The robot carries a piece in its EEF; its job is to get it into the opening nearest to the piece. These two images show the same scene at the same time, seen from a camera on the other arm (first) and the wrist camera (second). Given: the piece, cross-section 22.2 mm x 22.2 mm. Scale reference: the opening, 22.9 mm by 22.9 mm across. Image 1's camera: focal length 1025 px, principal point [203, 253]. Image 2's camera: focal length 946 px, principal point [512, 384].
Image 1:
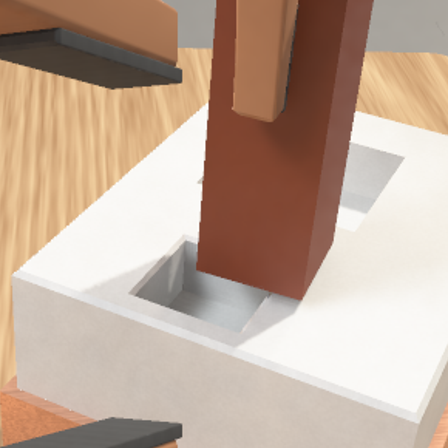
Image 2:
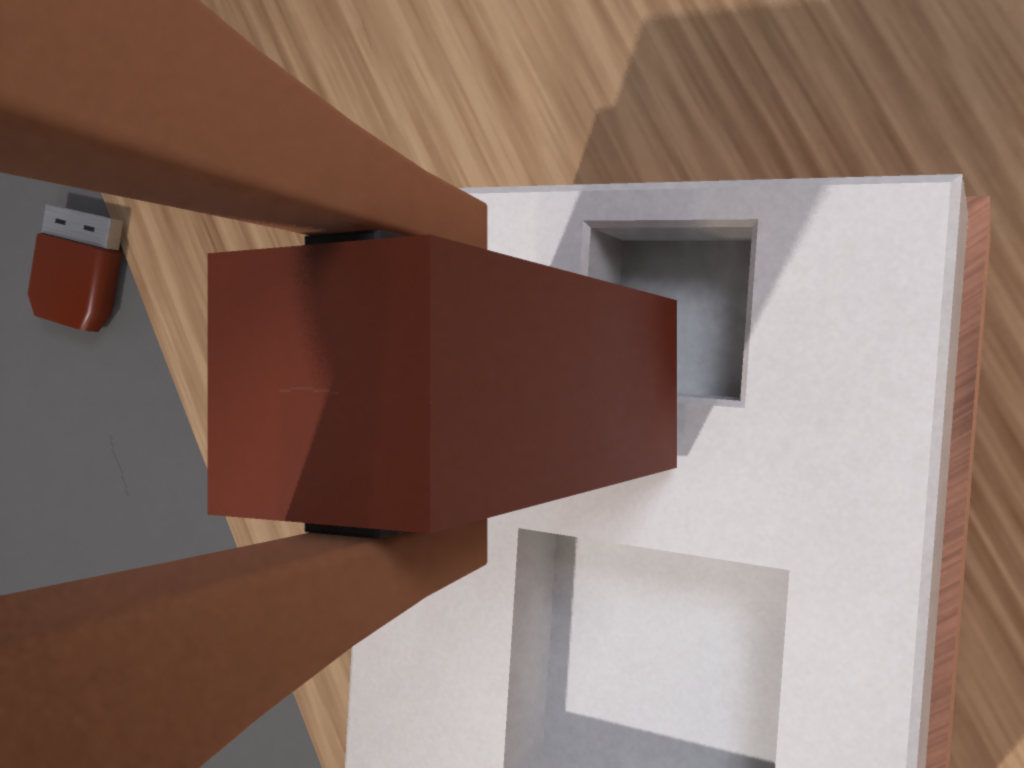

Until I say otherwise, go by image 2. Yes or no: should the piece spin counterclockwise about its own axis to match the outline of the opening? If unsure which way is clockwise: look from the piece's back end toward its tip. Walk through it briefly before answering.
Across its tip, its midline runs from [598, 303] to [598, 464]
Matched to the opening, that would run from [604, 303] to [593, 464]
So it's rolled about 4° counterclockwise
So: No
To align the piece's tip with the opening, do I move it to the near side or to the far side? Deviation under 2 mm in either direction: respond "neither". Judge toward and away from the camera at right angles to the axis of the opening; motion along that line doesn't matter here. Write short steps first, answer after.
Image 2: tip at [598, 384], opening at [660, 310]
Image 1: tip at [266, 256], opening at [211, 280]
Let g be the gap along the axis, d the offset away from image 2's camera, and s the offset downward in image 2
s ≈ 10.8 mm
In image 2 it looks 5.9 mm out along the axis: 0.32 g + 0.94 d - 0.12 s = 5.9
In image 1 it looks 6.0 mm out along the axis: 0.81 g - 0.25 d + 0.54 s = 6.0
Solving: g = 2.3 mm, d = 6.9 mm
So: Near side
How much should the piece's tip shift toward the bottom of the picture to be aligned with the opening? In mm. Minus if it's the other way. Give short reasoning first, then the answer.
Tip at [598, 384], opening at [660, 310]
Gap along the axis ≈ 2.3 mm
Pushed straight in, it lands at [604, 384]
Its miss has a component of 78.5 px toward the bottom of the picture
Scale that way ≈ 7.24 px/mm
Offset = 78.5 / 7.24 = 10.8 mm
So: -10.8
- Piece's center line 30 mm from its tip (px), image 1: [282, 126]
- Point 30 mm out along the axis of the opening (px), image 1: [222, 150]
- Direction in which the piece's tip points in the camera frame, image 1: [-0.07, 0.82, 0.57]
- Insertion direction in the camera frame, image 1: [-0.07, 0.82, 0.57]
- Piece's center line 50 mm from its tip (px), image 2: [394, 384]
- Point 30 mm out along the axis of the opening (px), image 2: [573, 291]
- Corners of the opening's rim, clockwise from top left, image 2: [588, 226], [750, 225], [738, 400], [577, 388]
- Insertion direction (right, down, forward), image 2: [0.45, 0.00, 0.89]
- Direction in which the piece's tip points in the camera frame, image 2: [0.45, 0.00, 0.89]
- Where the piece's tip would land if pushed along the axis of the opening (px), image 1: [265, 265]
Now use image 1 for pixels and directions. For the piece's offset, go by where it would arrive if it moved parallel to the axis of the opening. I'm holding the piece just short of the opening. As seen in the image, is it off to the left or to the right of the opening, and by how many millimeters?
To the right, 10.7 mm
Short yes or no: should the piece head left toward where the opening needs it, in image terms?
Yes
